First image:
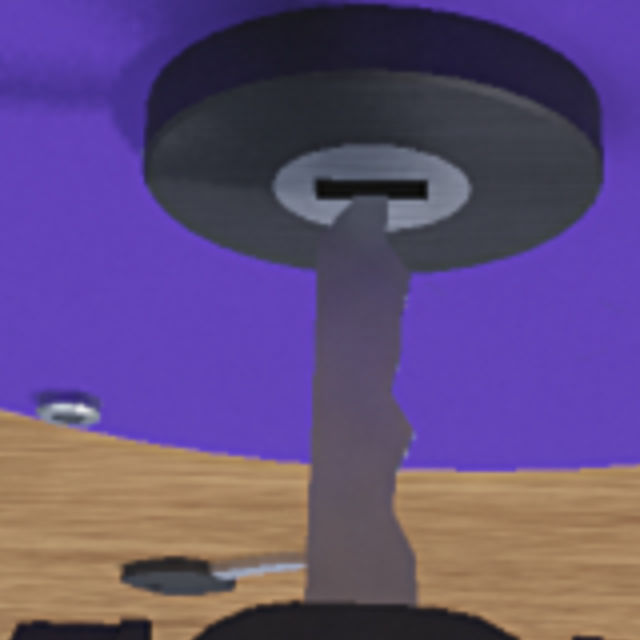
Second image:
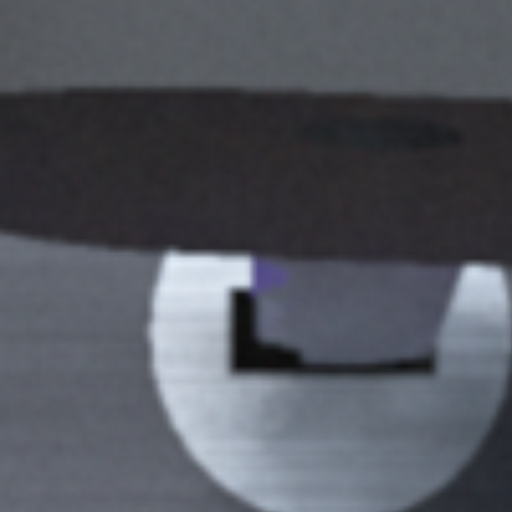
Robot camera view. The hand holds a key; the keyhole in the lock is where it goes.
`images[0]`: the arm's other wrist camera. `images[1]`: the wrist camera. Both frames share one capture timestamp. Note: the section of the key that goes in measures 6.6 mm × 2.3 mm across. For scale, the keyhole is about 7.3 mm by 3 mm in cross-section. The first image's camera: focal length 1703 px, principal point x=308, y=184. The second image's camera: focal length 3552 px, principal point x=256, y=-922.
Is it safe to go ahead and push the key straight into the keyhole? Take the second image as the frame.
No. Roll the key 2° counterclockwise, as seen from its tail end. Then guide it straight in.

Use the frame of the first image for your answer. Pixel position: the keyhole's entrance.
x=371, y=189

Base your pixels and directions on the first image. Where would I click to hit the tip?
x=371, y=203

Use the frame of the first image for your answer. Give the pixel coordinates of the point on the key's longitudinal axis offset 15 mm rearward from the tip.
x=365, y=429

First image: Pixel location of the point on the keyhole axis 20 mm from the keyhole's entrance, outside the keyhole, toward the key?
x=364, y=493

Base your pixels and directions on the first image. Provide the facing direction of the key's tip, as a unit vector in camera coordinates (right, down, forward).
[0.04, -0.90, 0.43]

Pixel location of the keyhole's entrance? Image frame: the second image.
x=331, y=330

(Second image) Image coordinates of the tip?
x=332, y=327

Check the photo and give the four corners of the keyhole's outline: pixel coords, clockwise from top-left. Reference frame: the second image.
x=227, y=285, x=434, y=284, x=437, y=376, x=227, y=377

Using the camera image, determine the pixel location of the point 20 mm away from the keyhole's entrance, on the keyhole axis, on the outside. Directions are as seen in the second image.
x=348, y=238

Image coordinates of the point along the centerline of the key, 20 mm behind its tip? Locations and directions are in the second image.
x=349, y=234

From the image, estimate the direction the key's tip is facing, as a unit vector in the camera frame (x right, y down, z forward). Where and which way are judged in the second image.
[-0.01, 0.45, 0.89]

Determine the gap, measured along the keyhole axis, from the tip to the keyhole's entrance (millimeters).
1.1

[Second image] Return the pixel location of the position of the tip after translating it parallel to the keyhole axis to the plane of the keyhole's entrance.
x=331, y=331

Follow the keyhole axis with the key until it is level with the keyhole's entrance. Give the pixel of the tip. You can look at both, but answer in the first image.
x=371, y=189
